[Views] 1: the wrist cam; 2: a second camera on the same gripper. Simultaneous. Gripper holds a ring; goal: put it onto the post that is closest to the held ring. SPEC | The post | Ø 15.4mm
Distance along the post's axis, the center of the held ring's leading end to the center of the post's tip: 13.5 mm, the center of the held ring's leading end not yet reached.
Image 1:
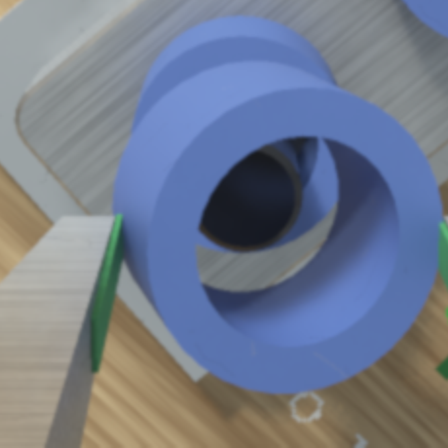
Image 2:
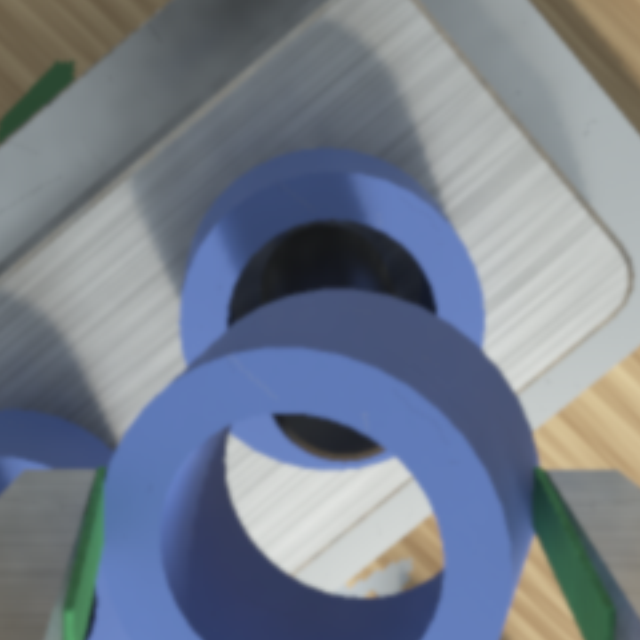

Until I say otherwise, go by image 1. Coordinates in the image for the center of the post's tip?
(244, 198)
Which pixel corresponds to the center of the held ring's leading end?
(248, 198)
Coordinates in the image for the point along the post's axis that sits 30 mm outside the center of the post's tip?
(249, 279)
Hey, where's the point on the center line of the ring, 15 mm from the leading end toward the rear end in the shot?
(287, 231)
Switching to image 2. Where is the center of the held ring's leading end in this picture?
(351, 473)
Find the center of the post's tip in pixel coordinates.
(345, 387)
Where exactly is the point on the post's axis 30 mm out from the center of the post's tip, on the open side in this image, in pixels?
(366, 487)
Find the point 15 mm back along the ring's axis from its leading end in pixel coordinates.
(311, 535)
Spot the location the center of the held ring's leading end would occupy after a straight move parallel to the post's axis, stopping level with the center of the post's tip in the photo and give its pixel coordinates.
(343, 429)
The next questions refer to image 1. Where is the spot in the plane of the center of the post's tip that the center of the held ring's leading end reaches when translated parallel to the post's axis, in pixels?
(246, 167)
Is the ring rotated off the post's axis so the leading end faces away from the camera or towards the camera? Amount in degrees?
away, 1°
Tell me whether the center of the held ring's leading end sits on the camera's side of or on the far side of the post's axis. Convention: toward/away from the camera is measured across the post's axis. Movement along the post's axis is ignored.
camera's side
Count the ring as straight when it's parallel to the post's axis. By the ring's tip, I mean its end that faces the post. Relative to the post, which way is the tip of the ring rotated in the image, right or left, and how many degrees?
Left, 16 degrees
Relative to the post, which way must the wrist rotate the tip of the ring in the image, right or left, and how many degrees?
Right, 16 degrees
